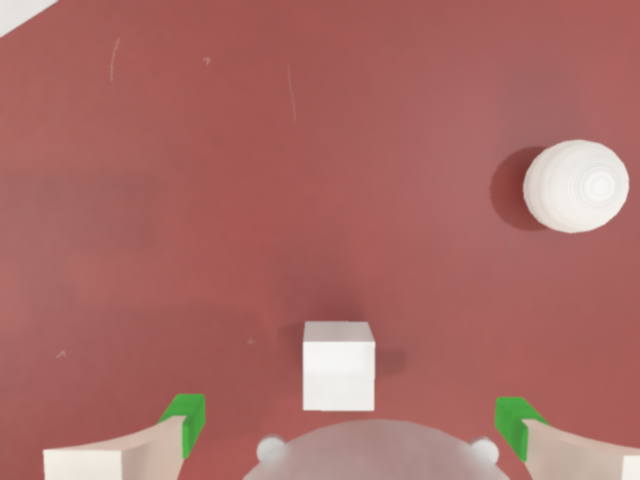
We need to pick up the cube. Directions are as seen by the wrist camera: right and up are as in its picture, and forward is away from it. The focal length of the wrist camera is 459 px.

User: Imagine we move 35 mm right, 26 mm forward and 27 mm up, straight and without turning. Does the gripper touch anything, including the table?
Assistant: No.
